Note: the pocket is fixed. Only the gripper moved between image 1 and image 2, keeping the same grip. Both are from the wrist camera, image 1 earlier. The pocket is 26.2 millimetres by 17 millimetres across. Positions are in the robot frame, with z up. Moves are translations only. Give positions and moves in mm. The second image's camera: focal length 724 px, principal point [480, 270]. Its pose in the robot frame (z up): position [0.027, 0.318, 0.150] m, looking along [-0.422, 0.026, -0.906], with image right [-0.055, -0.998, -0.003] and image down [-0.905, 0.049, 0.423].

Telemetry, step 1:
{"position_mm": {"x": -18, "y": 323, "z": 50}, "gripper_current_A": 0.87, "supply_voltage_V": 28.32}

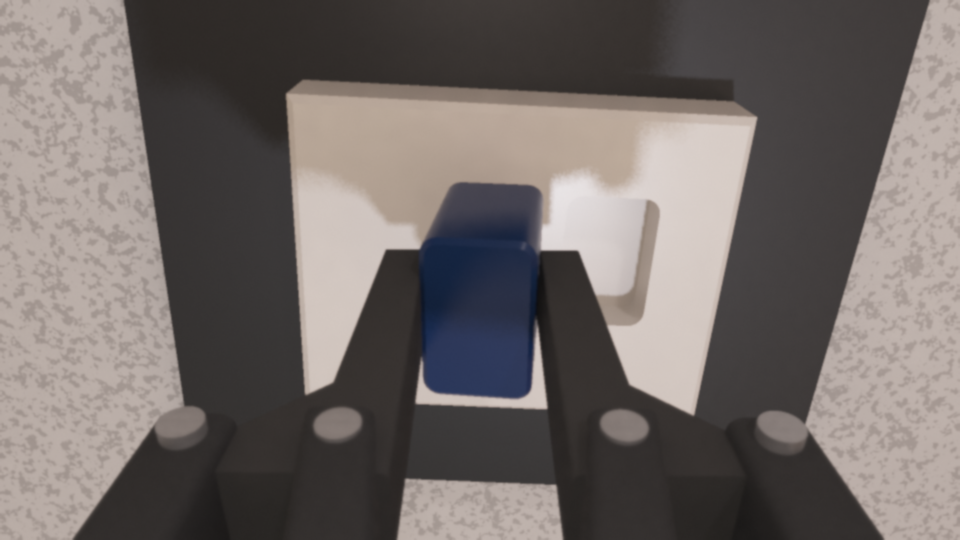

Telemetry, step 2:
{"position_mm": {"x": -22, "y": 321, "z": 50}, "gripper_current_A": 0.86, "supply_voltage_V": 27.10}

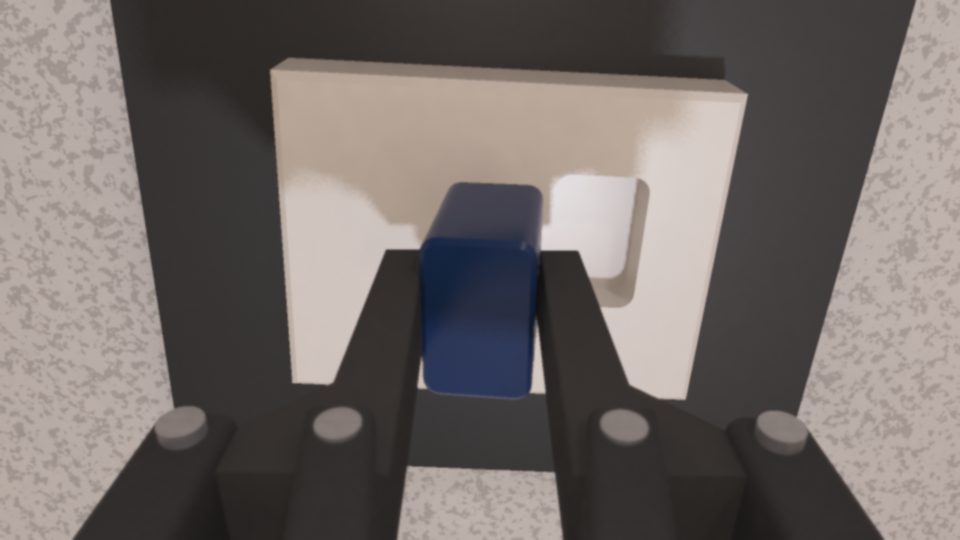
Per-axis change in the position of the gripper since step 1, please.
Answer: {"x": -4, "y": -2, "z": 0}
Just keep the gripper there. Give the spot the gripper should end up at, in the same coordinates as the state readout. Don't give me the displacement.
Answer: {"x": -22, "y": 321, "z": 50}
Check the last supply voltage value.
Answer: 27.10 V
